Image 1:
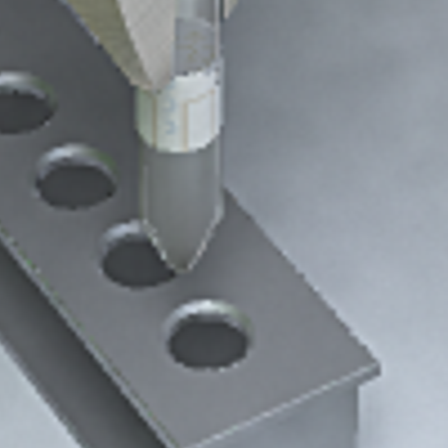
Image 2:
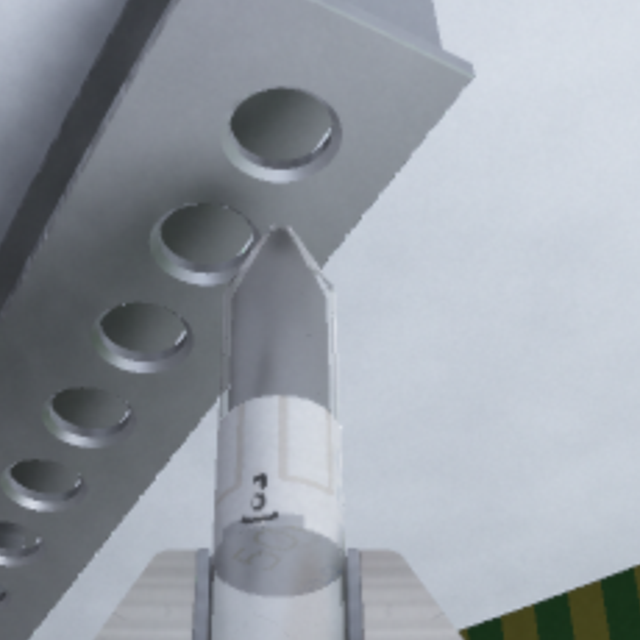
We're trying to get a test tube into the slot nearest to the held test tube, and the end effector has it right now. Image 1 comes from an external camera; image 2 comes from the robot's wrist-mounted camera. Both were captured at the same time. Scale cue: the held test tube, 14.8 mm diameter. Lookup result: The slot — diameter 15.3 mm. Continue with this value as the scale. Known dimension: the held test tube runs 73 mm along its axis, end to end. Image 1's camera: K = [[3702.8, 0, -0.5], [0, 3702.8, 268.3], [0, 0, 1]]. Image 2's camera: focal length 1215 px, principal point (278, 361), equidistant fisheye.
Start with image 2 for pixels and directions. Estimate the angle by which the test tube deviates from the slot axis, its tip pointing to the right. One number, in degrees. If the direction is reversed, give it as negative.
0
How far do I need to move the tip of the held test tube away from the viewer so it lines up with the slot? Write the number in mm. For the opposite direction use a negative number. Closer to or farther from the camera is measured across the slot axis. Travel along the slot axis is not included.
-5.6
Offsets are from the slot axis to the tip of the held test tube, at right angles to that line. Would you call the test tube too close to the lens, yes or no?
No
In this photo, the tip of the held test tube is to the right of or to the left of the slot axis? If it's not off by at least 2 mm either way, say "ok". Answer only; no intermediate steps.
ok
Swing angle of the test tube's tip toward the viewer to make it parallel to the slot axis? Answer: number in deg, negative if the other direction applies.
1
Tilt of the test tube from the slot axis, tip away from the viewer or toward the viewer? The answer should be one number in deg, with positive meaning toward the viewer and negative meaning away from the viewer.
-1
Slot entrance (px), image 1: (207, 335)
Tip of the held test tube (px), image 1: (180, 267)
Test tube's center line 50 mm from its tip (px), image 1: (178, 66)
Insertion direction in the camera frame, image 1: [0.05, 0.70, 0.71]
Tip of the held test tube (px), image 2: (279, 233)
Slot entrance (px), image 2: (281, 135)
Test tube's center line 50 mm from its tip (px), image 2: (278, 529)
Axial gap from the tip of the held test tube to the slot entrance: 15.3 mm
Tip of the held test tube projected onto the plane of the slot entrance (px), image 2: (279, 164)
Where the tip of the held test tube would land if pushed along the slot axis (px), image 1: (182, 324)
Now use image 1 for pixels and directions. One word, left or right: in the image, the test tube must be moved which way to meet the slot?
right
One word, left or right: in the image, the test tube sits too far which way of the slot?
left
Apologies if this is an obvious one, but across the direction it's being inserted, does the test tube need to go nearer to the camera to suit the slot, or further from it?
nearer
